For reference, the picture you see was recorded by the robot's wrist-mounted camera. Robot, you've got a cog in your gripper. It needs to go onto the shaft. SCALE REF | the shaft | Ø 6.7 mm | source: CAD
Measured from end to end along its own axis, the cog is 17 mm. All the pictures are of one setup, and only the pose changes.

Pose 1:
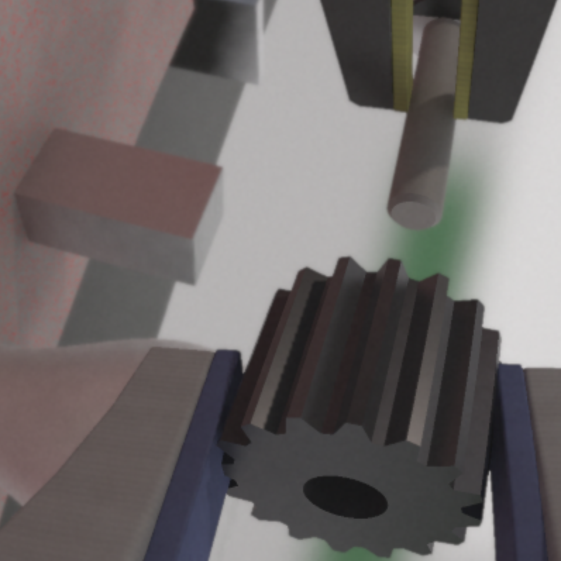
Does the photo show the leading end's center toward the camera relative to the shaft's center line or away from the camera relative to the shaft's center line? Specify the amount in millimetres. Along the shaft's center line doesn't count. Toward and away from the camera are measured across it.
toward, 8.3 mm
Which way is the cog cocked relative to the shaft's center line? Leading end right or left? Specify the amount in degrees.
right, 2°
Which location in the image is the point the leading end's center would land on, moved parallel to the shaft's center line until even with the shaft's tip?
[416, 169]

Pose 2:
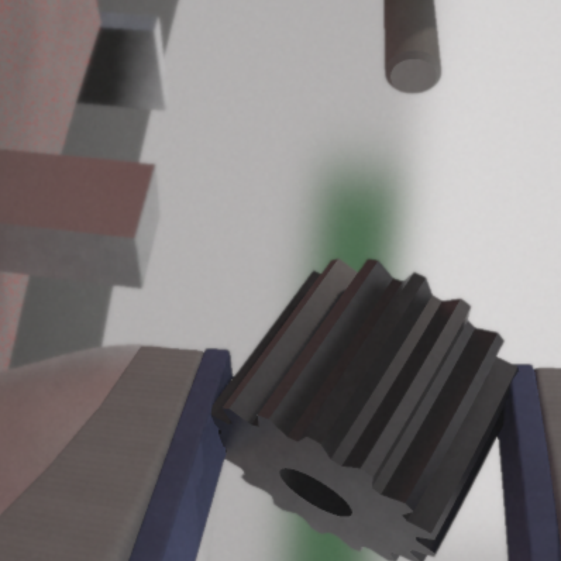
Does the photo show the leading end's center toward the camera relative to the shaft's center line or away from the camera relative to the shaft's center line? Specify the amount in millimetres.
away, 3.6 mm
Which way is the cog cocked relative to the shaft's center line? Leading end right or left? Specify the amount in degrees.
right, 28°
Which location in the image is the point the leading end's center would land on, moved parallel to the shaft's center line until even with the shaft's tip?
[401, 99]

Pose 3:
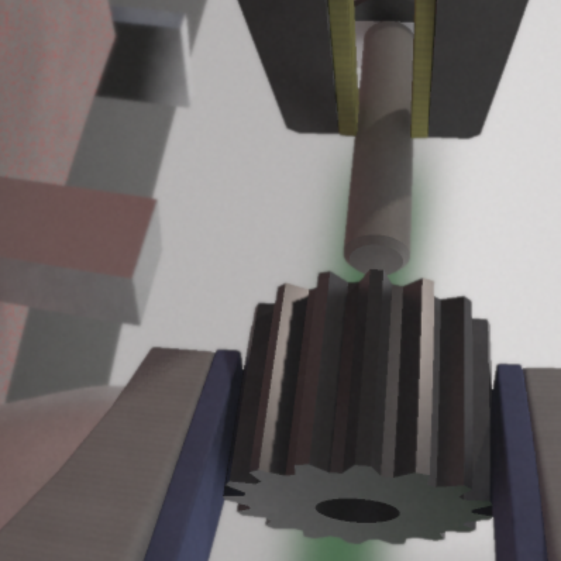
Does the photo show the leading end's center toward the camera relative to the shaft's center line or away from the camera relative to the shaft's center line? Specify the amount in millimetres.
0.0 mm
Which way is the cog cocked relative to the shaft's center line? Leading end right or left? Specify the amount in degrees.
0°
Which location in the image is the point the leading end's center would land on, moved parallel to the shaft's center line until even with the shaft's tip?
[376, 260]

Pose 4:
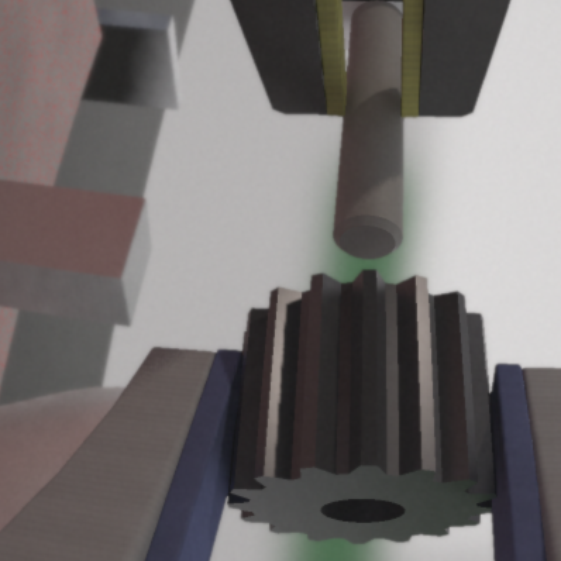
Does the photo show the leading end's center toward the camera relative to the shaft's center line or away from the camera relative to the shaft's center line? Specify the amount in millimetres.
away, 3.4 mm
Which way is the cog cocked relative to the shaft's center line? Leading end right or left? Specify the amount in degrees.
left, 2°
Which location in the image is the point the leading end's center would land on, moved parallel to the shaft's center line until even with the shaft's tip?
[368, 264]

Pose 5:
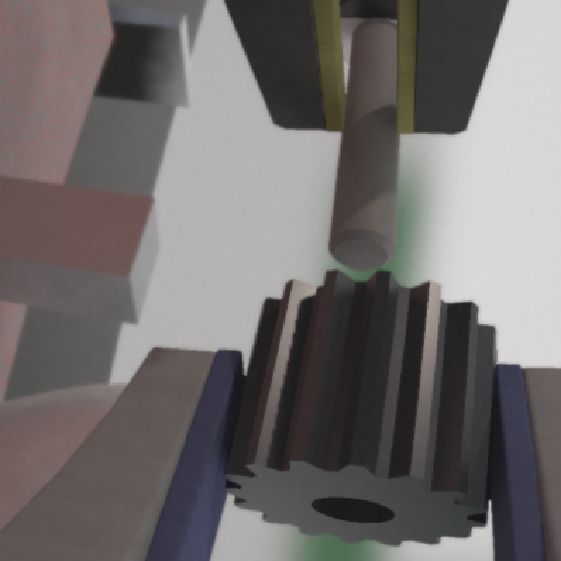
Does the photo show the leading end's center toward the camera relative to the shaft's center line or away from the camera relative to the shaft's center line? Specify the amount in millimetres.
toward, 0.2 mm
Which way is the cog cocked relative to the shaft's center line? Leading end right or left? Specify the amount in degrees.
right, 3°
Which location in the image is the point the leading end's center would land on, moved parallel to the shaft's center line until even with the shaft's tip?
[382, 255]

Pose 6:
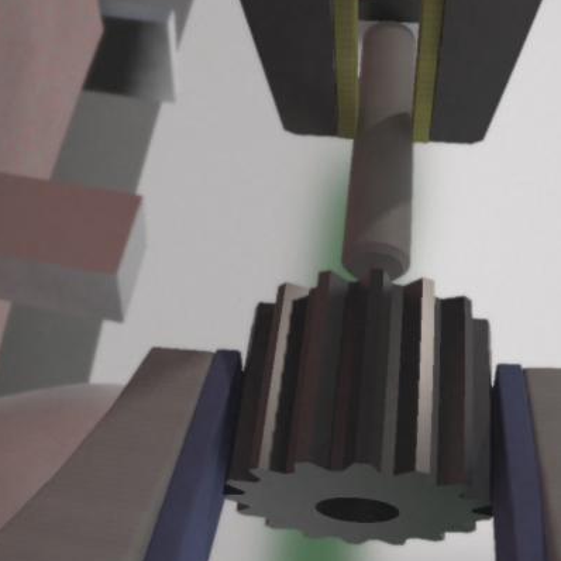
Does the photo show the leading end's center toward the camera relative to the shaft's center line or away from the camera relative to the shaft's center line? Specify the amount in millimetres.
away, 1.5 mm
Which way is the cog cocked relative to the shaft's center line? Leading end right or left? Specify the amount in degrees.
0°
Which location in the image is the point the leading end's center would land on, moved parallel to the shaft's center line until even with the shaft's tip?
[375, 277]

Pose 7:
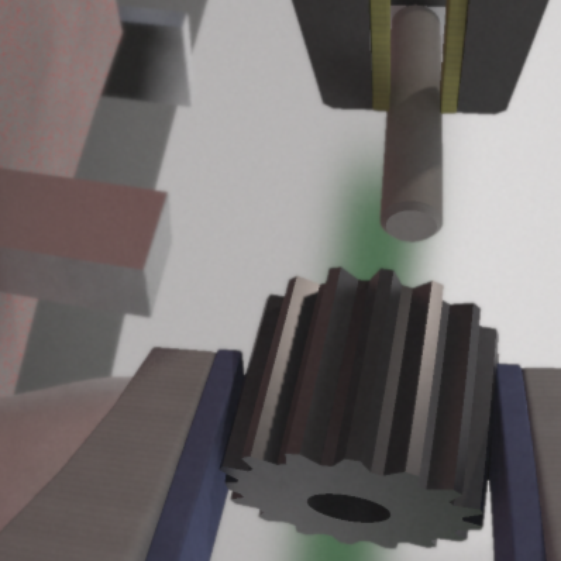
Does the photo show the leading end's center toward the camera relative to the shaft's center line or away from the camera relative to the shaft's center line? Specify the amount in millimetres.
toward, 1.2 mm
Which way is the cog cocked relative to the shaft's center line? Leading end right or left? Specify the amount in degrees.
right, 5°
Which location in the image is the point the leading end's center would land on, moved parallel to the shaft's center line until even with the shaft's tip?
[386, 218]

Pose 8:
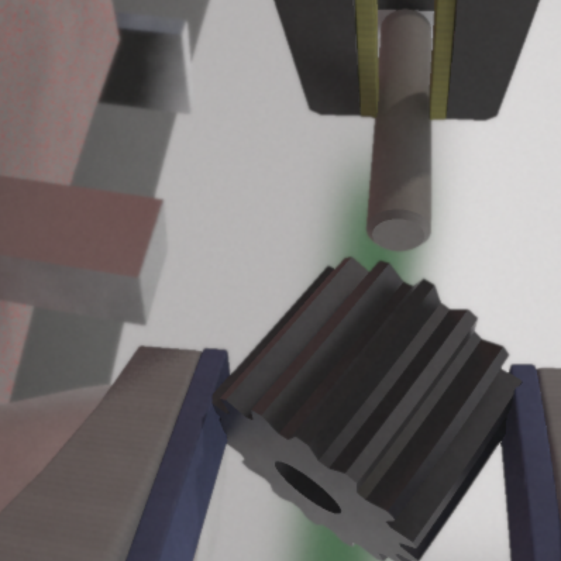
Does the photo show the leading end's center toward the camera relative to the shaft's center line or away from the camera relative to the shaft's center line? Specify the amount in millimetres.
toward, 0.1 mm
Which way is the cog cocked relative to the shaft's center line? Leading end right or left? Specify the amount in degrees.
right, 31°
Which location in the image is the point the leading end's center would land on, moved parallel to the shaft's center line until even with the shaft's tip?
[420, 236]
